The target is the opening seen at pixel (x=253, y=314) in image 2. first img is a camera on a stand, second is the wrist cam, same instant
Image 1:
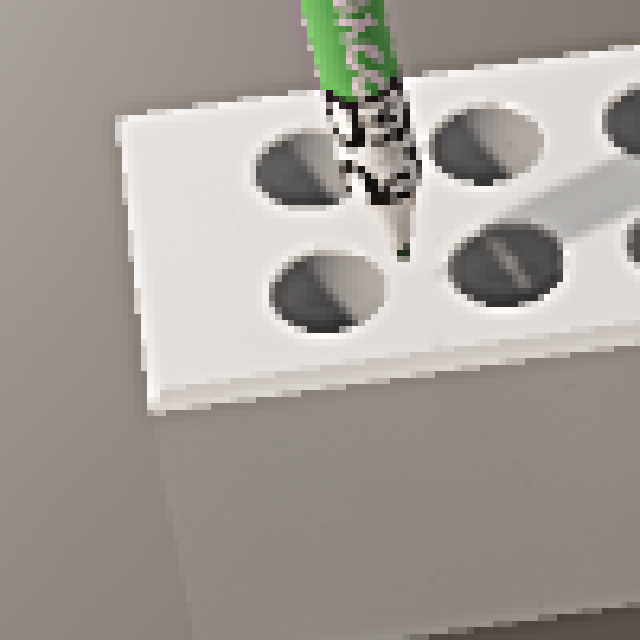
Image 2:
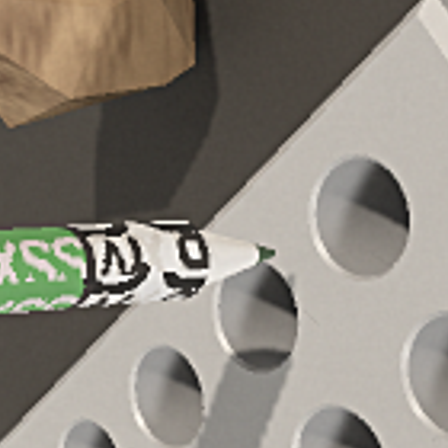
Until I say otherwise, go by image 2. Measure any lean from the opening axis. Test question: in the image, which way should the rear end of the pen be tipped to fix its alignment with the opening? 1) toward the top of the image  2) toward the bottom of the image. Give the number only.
2

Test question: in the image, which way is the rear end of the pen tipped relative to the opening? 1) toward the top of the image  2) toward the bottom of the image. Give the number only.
1

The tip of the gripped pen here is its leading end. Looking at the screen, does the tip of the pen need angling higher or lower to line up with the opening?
Higher

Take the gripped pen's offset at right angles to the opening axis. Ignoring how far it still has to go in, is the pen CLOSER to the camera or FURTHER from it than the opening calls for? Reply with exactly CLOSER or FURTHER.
CLOSER

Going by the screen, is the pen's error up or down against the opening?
The error is up on the screen.

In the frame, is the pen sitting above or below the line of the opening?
Above

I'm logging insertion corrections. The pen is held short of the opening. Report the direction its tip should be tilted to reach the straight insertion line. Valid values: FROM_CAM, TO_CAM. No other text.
TO_CAM

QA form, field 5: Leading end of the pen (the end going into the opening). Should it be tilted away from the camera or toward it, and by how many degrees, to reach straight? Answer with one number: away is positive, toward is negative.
-2.8°

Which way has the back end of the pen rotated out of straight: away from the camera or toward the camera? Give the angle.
Toward the camera, 2.8°
